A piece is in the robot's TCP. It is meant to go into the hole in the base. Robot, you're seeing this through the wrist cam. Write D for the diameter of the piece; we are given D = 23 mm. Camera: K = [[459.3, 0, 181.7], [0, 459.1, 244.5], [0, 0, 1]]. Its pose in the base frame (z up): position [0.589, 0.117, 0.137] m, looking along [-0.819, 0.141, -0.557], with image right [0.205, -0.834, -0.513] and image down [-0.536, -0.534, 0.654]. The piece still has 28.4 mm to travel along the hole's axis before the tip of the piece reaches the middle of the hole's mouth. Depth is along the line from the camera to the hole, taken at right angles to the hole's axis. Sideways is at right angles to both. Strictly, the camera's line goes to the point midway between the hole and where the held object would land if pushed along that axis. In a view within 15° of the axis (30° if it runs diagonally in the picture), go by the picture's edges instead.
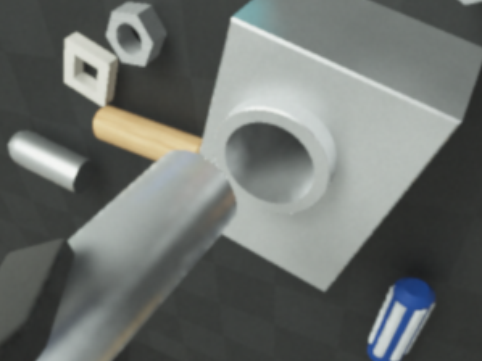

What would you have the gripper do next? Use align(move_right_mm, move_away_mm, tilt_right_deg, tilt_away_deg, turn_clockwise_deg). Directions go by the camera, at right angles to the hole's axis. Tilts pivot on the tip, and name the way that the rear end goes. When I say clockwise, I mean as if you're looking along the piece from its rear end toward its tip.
align(10.6, 6.7, 4, -3, 0)

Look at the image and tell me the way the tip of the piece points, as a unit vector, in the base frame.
[0.04, -0.07, -1.00]

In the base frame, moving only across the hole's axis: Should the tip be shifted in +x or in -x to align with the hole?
-x

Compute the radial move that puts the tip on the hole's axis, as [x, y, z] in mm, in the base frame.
[-8.4, -9.3, 0.0]

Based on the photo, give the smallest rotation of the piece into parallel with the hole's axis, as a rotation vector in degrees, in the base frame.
[4, 2, 0]
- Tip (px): (199, 187)
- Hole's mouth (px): (267, 165)
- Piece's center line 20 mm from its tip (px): (149, 238)
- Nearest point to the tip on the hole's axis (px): (222, 226)
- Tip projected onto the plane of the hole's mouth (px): (249, 127)
